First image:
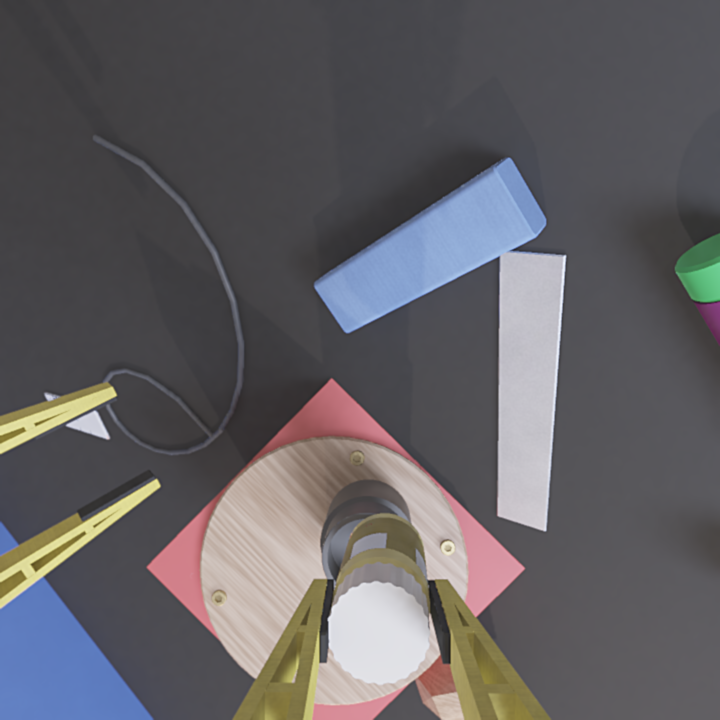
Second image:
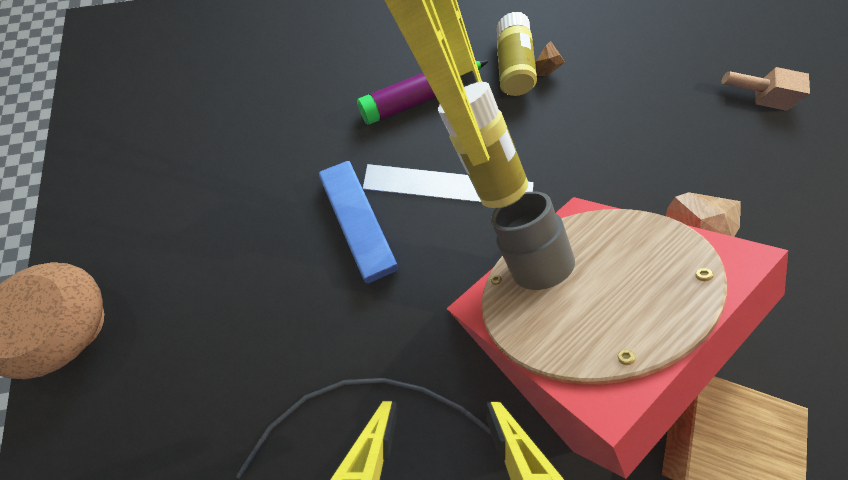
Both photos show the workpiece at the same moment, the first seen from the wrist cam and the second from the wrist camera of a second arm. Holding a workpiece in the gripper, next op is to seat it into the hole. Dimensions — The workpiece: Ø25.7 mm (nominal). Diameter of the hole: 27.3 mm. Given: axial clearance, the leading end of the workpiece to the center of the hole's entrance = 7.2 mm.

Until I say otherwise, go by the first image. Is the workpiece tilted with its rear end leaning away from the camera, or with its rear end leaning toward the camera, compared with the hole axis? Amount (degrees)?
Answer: 0°
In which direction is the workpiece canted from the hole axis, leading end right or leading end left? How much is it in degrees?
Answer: 2° right
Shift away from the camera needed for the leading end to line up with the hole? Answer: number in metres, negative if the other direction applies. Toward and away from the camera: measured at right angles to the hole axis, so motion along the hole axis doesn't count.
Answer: 0.0057
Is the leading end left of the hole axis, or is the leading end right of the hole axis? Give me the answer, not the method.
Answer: right
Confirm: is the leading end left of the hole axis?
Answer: no
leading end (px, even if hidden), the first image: [385, 549]
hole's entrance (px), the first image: [366, 558]
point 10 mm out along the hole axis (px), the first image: [365, 569]
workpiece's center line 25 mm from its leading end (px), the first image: [383, 580]
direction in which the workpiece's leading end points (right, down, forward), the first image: [0.08, 0.00, 1.00]
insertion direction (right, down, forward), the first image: [0.03, -0.01, 1.00]
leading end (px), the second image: [505, 194]
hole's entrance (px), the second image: [519, 209]
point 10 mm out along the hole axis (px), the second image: [513, 194]
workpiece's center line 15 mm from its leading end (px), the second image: [495, 170]
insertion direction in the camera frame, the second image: [0.44, 0.72, 0.53]
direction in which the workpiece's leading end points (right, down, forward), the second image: [0.45, 0.69, 0.56]
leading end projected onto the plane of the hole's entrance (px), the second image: [509, 205]
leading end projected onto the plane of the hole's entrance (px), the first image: [385, 542]
